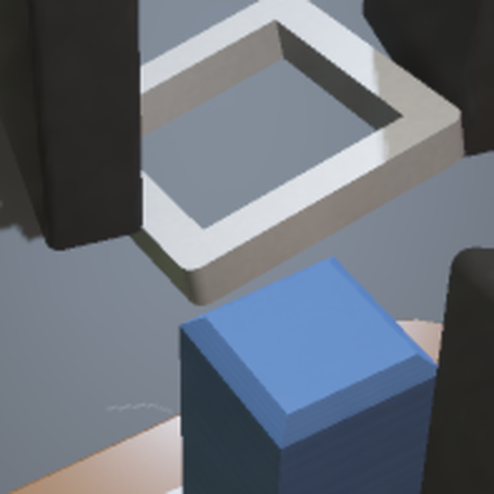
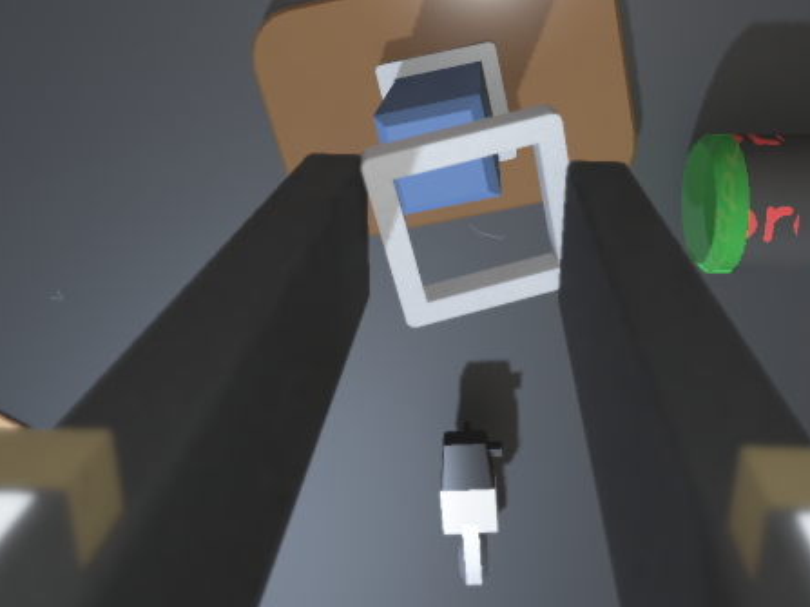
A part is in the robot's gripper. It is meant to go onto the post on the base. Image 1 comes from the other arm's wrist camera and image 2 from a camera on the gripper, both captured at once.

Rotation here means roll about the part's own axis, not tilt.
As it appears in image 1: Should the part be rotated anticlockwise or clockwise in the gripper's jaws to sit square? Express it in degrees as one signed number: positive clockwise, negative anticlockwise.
13
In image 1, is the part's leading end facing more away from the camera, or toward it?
Away
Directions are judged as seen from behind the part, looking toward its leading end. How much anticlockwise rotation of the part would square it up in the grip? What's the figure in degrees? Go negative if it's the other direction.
-13
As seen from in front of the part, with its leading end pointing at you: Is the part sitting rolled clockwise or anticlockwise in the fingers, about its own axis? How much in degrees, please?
Clockwise, 13°
